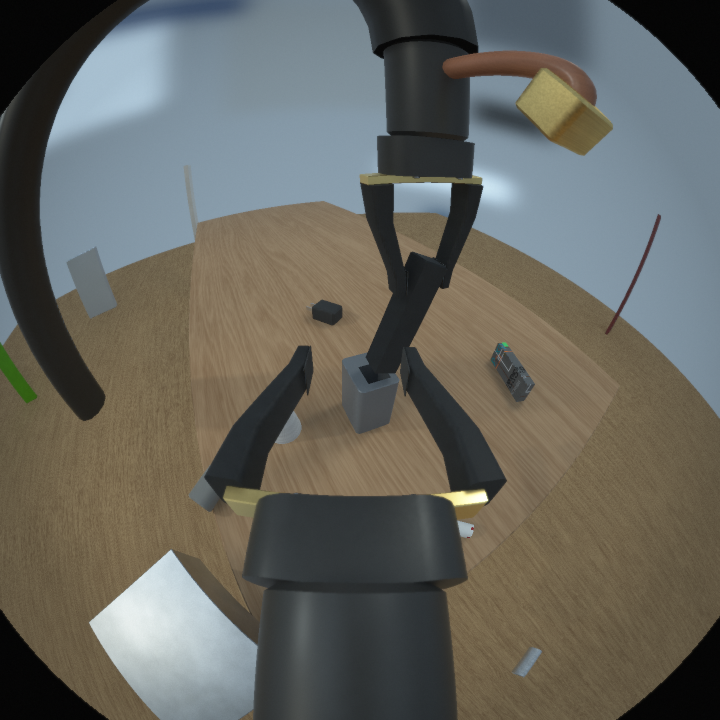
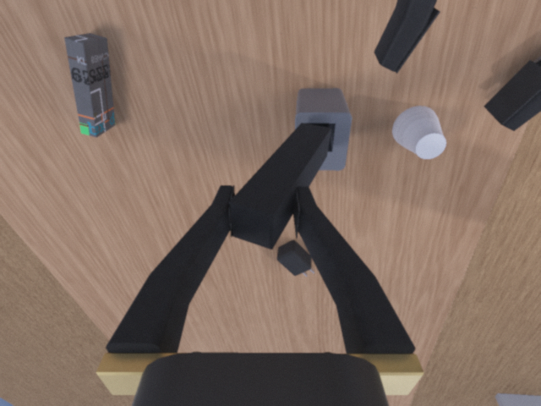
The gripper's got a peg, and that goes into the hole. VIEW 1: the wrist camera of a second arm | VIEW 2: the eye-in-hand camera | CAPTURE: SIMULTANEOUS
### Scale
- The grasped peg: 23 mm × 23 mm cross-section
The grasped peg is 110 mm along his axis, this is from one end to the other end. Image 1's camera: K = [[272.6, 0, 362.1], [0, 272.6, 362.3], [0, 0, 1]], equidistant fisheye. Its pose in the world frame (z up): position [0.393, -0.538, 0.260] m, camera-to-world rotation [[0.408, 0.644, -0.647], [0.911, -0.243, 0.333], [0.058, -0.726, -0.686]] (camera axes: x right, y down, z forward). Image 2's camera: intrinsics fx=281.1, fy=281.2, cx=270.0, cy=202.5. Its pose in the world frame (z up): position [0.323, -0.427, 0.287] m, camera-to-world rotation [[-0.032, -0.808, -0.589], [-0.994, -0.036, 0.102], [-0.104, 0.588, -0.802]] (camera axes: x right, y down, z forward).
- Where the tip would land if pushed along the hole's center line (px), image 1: (378, 373)
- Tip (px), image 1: (379, 366)
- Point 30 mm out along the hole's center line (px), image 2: (320, 154)
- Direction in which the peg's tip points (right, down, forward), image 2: [0.40, -0.56, 0.73]
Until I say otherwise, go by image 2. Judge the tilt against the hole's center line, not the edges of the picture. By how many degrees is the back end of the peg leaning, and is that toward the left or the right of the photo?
18°, toward the left.
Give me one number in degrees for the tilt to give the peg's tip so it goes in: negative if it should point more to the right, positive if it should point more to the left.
+18°
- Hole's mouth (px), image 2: (318, 137)
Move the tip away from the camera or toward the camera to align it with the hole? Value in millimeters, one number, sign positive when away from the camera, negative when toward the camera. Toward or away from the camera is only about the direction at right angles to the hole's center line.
4
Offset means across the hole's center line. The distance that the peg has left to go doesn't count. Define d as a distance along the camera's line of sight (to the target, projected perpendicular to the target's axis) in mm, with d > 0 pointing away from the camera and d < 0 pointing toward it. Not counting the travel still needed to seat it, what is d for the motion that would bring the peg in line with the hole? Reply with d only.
4
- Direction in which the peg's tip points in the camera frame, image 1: [-0.33, 0.77, 0.54]
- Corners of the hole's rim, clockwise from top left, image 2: (304, 123), (335, 123), (332, 151), (302, 151)
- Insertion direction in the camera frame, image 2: [0.10, -0.59, 0.80]
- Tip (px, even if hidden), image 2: (314, 139)
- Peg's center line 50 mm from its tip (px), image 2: (292, 169)
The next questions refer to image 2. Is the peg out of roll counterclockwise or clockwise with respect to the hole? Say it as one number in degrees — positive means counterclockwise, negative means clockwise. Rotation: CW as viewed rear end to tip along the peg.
-3
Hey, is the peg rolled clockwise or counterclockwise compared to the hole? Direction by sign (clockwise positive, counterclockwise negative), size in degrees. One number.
3
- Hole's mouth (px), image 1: (374, 372)
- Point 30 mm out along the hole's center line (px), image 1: (377, 348)
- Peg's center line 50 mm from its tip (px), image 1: (400, 321)
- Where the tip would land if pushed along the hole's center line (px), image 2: (314, 134)
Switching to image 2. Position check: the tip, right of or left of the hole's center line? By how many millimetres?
Left, 3 mm
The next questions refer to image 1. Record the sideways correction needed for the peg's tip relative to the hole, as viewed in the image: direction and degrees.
Right, 15°
